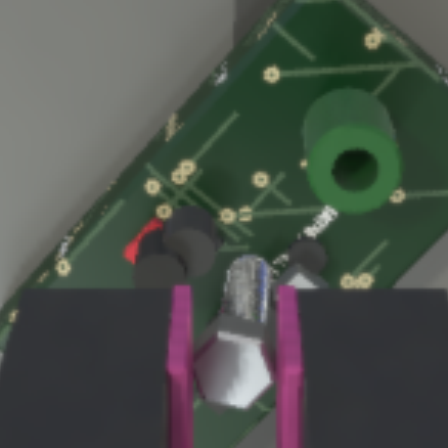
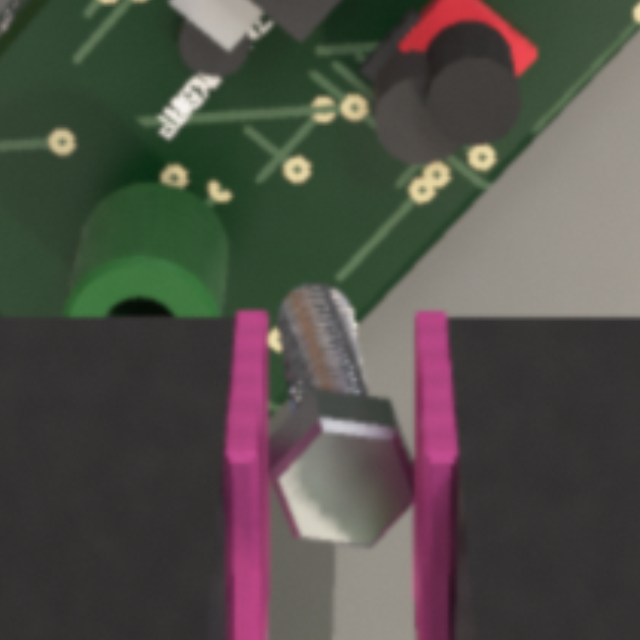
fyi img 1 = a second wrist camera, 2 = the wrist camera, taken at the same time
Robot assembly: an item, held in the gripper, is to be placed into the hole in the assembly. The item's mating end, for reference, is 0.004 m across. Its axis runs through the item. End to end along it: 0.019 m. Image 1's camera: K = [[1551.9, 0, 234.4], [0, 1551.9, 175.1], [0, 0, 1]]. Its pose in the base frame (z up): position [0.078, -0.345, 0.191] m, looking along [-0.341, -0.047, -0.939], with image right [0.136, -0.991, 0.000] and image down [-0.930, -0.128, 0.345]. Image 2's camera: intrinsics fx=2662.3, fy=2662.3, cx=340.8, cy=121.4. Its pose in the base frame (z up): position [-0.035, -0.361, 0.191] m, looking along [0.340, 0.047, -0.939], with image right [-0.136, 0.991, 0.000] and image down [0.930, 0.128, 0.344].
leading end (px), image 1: x=250, y=274
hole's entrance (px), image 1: x=355, y=170
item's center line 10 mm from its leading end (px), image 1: x=241, y=323
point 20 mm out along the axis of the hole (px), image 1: x=373, y=253
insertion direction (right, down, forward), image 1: [0.00, -0.34, 0.94]
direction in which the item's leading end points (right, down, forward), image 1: [0.09, -0.34, 0.94]
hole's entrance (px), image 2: x=140, y=332
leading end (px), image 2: x=314, y=316
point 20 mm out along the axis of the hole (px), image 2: x=112, y=499
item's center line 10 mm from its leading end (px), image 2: x=330, y=401
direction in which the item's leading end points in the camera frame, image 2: [-0.09, -0.34, 0.94]
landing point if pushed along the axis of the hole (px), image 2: x=316, y=236
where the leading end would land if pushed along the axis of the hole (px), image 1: x=249, y=228
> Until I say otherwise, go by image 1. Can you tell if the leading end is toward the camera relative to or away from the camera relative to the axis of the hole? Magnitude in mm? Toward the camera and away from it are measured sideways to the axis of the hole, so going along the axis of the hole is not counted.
away, 4.7 mm
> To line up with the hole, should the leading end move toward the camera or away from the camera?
toward
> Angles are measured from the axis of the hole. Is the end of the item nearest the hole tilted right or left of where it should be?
right
